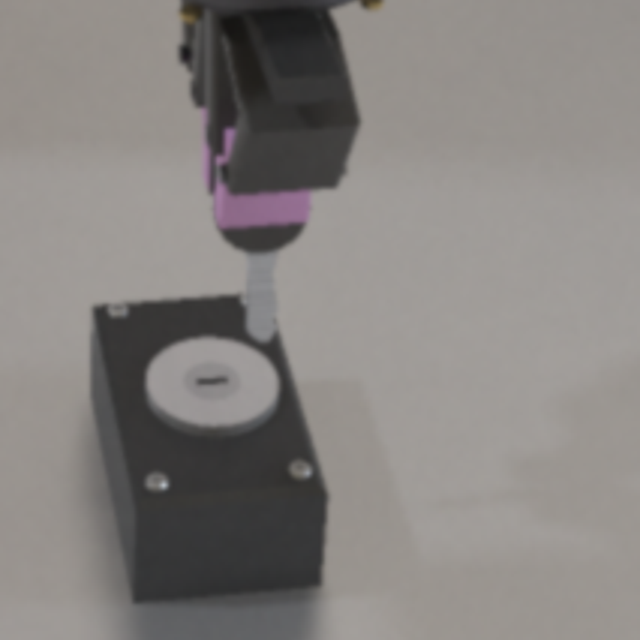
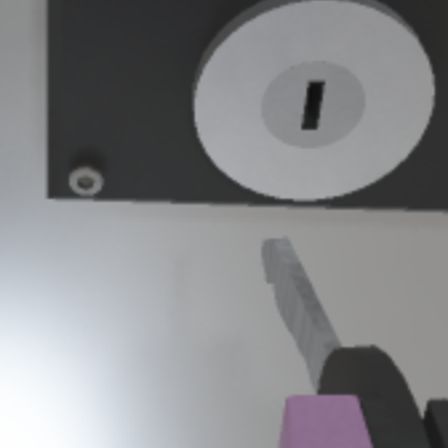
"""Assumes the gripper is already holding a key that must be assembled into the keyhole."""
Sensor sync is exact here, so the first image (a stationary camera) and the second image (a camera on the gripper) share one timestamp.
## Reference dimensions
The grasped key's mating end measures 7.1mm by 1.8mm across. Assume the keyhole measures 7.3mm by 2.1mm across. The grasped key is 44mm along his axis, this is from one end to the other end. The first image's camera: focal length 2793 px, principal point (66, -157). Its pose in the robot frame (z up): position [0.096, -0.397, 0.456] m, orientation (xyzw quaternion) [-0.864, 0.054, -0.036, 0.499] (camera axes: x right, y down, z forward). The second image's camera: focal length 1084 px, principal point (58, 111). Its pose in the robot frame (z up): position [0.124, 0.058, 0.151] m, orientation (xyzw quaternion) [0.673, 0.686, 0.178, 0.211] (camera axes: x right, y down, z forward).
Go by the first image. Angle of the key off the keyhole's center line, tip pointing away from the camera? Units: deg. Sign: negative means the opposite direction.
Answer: -9
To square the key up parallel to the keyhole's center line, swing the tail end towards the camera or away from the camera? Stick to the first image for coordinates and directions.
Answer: Towards
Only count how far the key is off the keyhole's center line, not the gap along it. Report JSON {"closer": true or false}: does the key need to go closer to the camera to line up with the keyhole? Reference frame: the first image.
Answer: {"closer": false}
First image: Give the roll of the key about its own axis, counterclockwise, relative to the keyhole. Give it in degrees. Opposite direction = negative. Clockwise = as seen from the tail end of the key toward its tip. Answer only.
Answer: 0
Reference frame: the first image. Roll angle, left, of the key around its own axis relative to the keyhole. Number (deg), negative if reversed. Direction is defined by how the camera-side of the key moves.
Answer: 0
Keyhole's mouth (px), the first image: (212, 381)
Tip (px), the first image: (263, 339)
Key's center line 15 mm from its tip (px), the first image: (262, 279)
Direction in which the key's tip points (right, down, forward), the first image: [0.03, 0.94, 0.35]
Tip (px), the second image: (269, 246)
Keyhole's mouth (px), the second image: (312, 105)
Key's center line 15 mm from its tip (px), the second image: (309, 331)
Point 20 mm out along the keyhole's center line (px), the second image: (339, 199)
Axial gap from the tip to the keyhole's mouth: 17 mm
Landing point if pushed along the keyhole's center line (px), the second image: (255, 167)
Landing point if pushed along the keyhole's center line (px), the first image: (259, 396)
